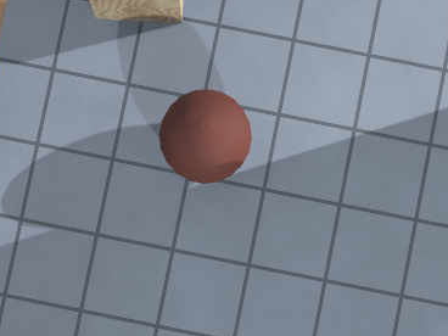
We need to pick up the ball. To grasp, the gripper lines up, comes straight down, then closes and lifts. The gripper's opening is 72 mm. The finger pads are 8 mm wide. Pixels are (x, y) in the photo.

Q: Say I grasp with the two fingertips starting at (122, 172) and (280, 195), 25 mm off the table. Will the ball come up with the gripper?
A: No.
